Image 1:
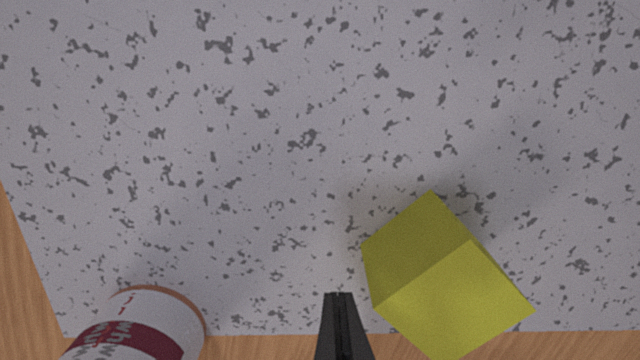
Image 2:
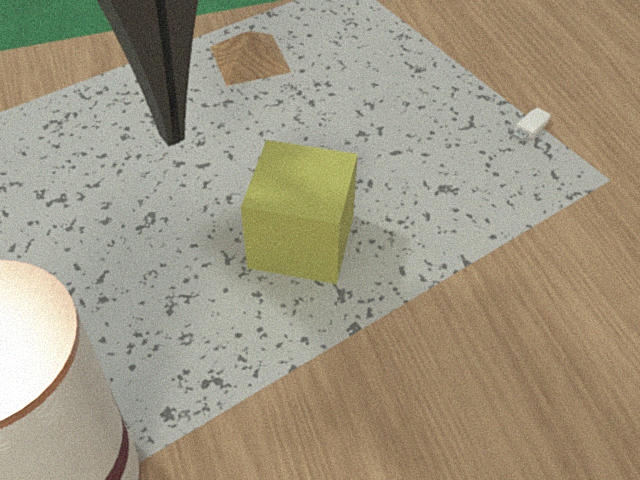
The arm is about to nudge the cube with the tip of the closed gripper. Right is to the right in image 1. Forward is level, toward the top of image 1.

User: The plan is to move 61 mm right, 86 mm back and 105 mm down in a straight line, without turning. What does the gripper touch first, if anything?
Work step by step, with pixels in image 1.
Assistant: Path of the gripper's tip: (337, 301) to (414, 292)
Height above the table: 82 mm to -23 mm
After 45 mm, a finger hits the cube at (378, 304).
Answer: The cube
